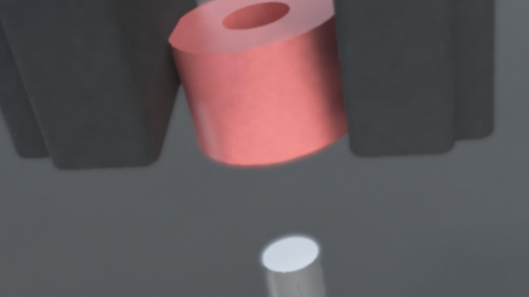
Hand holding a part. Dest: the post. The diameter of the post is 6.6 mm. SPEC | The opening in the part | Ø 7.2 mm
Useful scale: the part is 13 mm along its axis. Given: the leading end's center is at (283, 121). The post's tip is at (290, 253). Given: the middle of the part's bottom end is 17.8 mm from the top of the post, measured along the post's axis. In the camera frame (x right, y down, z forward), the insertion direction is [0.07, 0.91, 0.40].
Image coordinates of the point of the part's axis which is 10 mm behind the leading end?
(262, 40)

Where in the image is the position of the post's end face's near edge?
(293, 270)

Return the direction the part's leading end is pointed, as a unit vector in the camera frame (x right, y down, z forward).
[0.16, 0.91, 0.38]

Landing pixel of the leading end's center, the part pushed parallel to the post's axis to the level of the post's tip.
(304, 252)

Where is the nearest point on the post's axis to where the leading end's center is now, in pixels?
(268, 123)

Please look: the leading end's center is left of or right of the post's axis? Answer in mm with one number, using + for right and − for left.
+1.6

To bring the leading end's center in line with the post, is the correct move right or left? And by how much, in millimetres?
Left, 1.6 mm

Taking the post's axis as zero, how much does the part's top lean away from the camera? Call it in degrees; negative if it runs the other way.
+3

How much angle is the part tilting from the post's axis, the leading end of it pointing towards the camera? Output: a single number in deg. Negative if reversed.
+3

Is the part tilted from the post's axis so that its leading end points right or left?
Right

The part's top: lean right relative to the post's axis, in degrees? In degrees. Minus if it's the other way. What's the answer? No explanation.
-5
